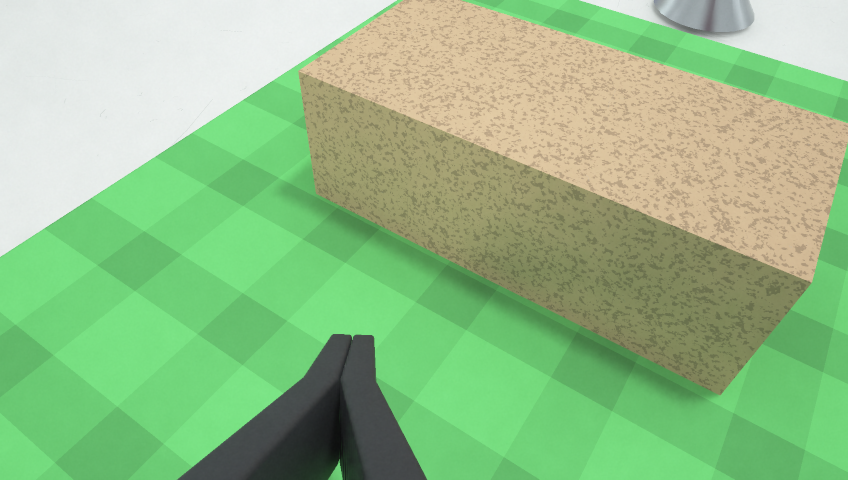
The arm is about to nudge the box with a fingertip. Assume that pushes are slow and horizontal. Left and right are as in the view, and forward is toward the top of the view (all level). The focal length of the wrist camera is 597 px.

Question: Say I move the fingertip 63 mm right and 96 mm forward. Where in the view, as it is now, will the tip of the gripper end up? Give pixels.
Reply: [571, 112]

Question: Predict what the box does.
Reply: It slides along with almost no turn.

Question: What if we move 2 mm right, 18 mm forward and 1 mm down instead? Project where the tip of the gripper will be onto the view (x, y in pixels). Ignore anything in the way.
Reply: [367, 307]
